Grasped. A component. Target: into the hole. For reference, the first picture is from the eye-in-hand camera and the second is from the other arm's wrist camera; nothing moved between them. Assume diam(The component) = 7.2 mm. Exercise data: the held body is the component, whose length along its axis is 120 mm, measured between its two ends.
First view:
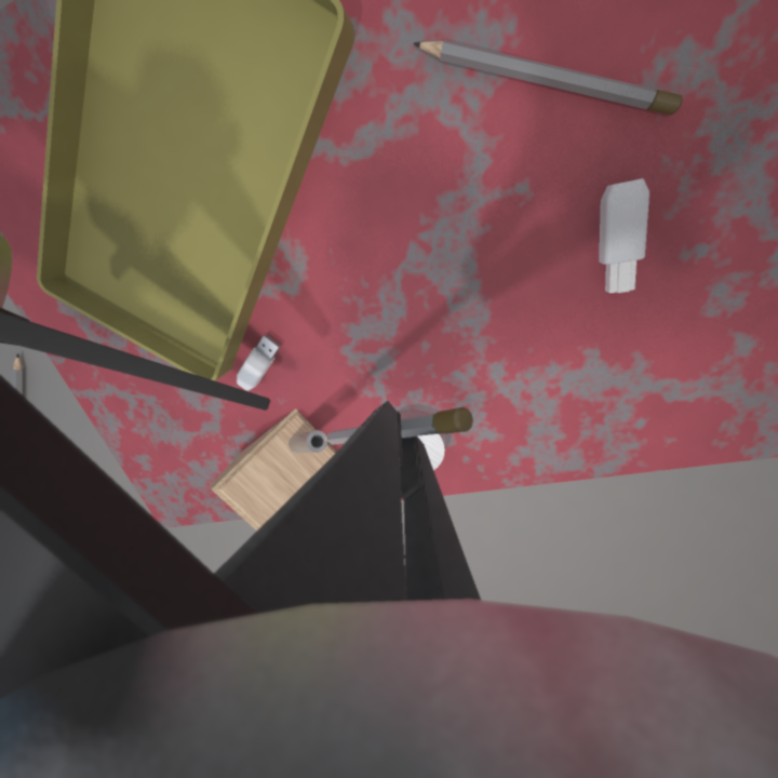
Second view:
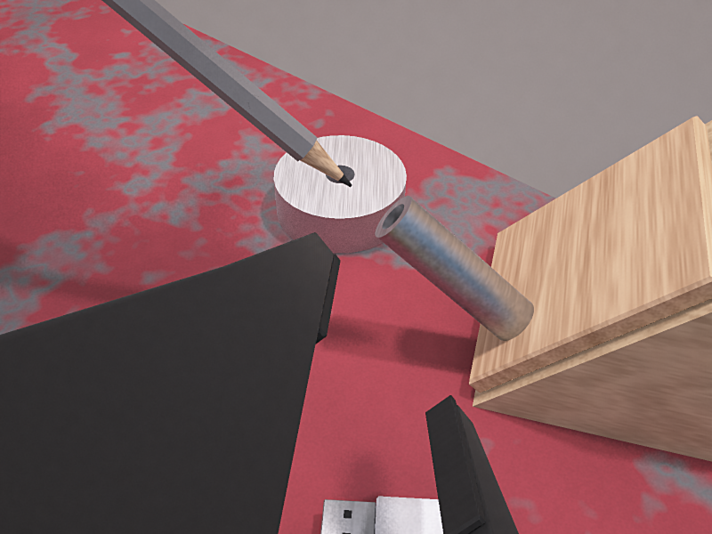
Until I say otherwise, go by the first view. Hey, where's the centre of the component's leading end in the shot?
(324, 438)
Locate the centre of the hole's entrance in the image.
(317, 441)
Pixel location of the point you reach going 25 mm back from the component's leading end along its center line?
(340, 436)
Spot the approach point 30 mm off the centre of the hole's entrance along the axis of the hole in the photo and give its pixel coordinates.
(334, 439)
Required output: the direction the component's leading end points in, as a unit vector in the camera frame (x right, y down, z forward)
[-0.48, 0.16, 0.86]
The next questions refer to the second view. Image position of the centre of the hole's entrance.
(393, 216)
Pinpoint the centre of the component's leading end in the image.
(351, 186)
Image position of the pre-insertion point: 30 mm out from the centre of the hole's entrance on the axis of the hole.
(299, 136)
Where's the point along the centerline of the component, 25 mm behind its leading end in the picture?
(268, 117)
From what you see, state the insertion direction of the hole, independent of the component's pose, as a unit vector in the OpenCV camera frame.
[0.74, 0.59, 0.33]
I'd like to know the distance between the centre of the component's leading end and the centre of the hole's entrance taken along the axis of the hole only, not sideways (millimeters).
13
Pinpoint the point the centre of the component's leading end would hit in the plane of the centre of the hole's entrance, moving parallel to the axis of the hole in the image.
(390, 219)
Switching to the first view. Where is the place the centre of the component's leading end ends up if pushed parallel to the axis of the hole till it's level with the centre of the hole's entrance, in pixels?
(317, 439)
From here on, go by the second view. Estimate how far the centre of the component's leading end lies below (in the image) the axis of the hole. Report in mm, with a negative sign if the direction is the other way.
1
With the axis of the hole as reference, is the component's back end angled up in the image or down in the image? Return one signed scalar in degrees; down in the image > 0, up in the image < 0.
1
